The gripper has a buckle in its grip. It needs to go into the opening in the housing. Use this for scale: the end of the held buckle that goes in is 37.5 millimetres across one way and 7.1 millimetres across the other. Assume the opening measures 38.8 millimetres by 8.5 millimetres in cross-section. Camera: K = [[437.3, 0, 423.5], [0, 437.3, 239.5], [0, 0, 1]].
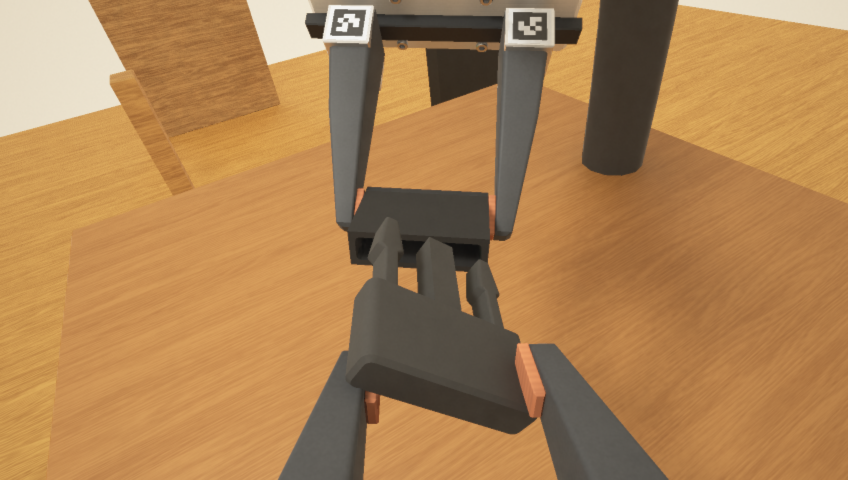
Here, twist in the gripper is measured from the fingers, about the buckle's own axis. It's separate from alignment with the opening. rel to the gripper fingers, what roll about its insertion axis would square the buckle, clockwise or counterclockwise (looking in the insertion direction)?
counterclockwise

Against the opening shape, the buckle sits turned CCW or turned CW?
CW

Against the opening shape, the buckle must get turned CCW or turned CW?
CCW

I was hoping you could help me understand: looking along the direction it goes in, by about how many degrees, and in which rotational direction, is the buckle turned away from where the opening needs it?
31° clockwise

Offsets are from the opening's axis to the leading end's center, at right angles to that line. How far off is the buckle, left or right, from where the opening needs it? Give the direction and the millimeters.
4.5 mm right

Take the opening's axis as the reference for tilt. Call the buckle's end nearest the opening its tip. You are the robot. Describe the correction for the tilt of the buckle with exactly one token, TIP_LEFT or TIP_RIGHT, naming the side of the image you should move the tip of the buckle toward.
TIP_RIGHT

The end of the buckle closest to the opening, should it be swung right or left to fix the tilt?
It should be swung right.

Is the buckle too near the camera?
Yes

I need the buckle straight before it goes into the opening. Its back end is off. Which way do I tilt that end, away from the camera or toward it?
Toward the camera.

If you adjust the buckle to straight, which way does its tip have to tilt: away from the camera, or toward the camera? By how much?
Away from the camera, 2 degrees
